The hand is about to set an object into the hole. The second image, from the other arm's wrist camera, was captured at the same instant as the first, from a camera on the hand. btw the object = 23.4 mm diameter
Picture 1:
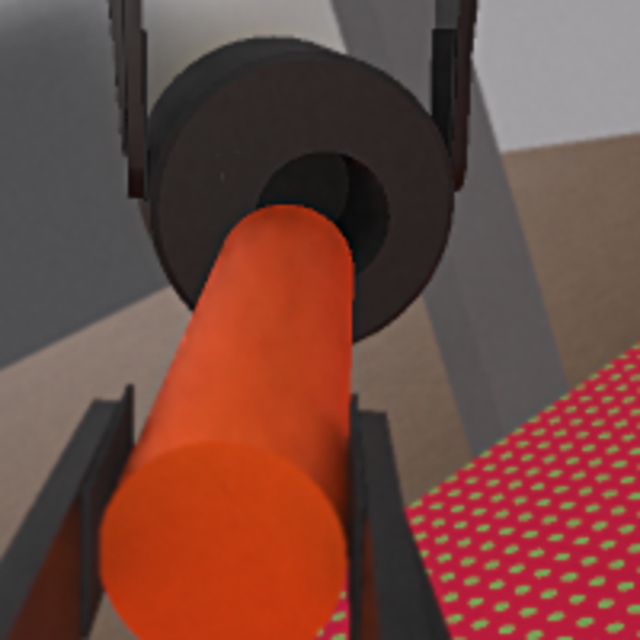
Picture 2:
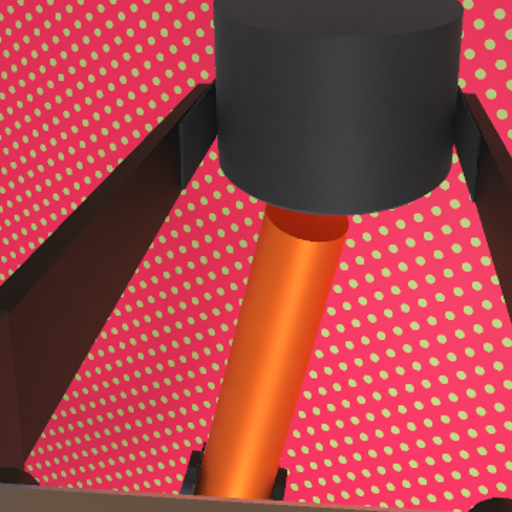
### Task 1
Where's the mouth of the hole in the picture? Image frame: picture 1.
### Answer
(322, 219)
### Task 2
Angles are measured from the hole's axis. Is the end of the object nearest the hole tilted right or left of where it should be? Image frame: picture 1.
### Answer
right
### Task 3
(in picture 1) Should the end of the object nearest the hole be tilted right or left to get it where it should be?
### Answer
left
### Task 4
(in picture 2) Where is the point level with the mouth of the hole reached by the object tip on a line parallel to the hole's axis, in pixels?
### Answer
(308, 142)
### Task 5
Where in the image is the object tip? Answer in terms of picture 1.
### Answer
(285, 271)
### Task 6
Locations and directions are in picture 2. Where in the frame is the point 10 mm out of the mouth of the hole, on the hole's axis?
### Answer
(347, 186)
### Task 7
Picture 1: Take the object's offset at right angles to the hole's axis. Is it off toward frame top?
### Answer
No
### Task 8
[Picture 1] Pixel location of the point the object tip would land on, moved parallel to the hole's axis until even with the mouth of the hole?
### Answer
(265, 244)
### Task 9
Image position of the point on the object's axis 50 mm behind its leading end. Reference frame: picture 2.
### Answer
(268, 358)
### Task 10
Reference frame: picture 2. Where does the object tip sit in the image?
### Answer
(307, 214)
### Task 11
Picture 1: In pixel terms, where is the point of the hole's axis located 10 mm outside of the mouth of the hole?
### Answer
(333, 230)
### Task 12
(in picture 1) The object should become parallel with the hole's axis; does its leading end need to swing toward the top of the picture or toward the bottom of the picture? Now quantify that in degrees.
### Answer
0°
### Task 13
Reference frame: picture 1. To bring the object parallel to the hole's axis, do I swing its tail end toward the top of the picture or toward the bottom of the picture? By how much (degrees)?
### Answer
0°
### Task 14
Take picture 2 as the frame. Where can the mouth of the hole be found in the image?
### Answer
(348, 151)
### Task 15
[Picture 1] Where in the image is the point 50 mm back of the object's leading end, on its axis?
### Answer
(267, 353)
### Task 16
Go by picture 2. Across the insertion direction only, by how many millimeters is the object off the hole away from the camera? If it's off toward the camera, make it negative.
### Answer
+5 mm
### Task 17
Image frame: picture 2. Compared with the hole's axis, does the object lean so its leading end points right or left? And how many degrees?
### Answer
right, 13°
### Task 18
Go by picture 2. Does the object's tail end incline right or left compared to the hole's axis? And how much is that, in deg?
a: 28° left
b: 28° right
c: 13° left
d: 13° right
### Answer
c
